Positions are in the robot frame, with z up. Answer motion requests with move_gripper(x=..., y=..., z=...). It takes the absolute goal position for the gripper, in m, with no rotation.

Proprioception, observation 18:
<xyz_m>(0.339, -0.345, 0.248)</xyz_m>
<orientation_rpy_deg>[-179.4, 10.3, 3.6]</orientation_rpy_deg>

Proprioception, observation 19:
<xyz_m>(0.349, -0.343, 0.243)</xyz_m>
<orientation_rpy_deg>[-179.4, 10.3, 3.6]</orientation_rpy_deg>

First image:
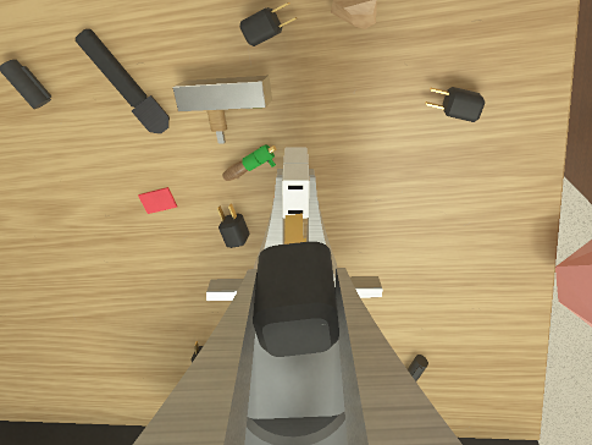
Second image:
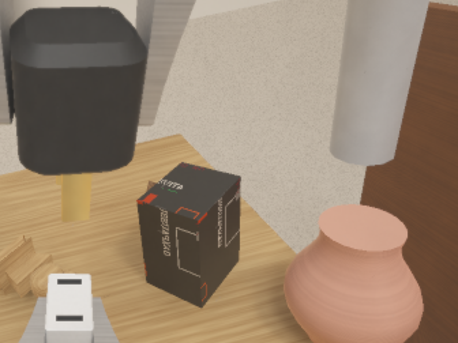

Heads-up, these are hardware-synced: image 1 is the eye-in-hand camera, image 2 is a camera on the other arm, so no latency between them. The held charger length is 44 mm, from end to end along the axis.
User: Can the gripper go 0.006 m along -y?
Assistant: move_gripper(x=0.349, y=-0.349, z=0.243)
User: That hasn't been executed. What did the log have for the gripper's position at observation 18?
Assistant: (0.339, -0.345, 0.248)
